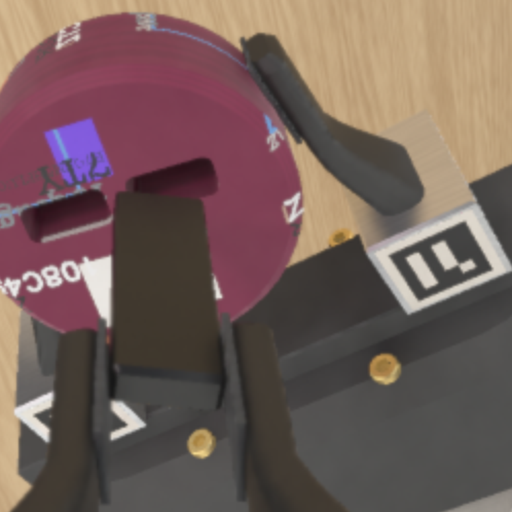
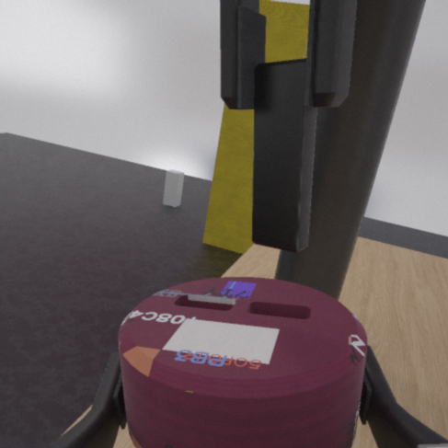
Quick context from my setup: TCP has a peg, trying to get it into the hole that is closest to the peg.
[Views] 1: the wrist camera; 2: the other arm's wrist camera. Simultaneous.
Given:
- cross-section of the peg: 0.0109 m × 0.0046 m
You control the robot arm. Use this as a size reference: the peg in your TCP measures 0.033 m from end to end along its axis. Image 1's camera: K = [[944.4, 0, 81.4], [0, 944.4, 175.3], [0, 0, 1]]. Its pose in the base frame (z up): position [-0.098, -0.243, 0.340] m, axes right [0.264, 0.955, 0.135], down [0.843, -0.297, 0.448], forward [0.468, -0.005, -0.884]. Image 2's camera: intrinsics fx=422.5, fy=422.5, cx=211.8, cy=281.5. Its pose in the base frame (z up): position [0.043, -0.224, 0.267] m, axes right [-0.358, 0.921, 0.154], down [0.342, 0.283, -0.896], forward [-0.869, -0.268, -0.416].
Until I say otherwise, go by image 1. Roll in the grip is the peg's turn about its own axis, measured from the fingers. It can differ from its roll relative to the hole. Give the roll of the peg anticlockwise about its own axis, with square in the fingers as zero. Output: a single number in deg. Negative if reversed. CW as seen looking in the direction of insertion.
-10
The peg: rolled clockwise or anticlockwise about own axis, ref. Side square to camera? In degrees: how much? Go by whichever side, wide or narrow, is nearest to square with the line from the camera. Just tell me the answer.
10 deg clockwise
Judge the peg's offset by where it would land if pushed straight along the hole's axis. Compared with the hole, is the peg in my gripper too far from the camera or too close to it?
It's too close to the camera.
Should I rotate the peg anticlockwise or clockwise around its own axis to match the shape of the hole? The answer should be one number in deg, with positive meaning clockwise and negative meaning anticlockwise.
-25
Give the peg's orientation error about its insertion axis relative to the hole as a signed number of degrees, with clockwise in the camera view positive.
25°
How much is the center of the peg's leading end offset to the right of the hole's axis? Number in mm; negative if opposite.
-2
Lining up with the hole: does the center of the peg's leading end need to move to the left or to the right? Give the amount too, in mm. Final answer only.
2 mm right
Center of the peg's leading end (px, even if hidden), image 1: (157, 208)
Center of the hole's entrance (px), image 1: (172, 186)
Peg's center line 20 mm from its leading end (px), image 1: (162, 307)
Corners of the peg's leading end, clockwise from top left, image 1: (120, 192), (197, 200), (193, 222), (117, 215)
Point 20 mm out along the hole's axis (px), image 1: (179, 271)
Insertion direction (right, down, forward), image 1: [0.04, -0.50, 0.87]
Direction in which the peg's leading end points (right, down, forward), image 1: [0.04, -0.50, 0.87]
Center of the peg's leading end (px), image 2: (279, 246)
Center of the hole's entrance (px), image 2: (278, 309)
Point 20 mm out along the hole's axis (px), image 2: (283, 210)
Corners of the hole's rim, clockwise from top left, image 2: (251, 300), (311, 306), (309, 319), (245, 313)
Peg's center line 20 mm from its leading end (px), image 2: (283, 140)
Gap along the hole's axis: 12 mm
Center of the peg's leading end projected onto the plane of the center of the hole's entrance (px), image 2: (276, 300)
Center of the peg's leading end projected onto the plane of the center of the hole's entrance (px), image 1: (155, 161)
